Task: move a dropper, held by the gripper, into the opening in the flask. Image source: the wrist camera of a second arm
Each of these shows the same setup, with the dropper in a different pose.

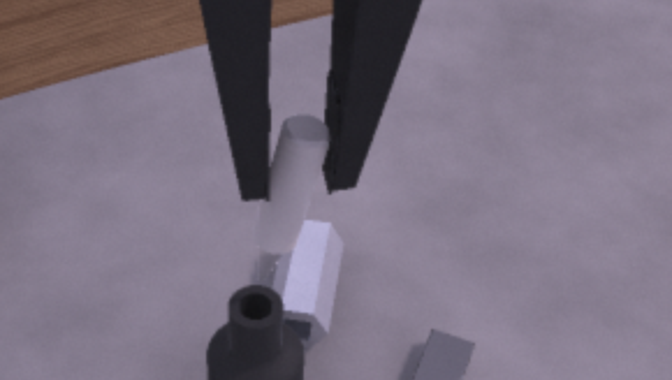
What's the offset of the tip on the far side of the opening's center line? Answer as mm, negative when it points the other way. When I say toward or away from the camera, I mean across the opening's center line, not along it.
4.2
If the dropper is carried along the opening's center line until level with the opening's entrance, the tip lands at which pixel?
[261, 294]
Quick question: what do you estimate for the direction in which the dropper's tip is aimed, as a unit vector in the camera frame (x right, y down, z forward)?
[-0.20, 0.64, 0.74]
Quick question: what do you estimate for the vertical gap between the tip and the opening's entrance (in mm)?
6.6 mm

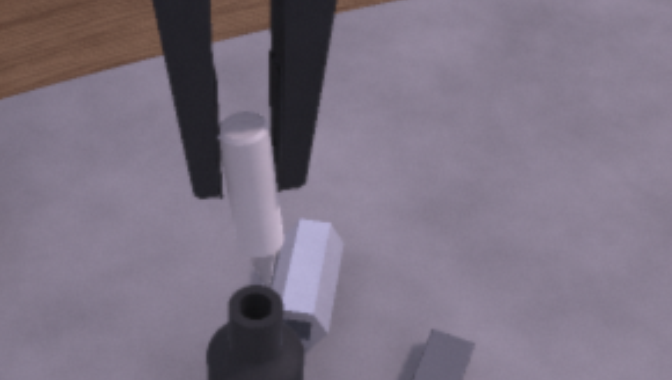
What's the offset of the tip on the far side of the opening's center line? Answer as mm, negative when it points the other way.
-1.8
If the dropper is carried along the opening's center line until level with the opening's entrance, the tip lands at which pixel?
[266, 311]
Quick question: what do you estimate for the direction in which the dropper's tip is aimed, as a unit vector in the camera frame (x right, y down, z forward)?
[0.11, 0.65, 0.75]
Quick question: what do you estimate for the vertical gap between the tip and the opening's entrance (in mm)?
11.7 mm
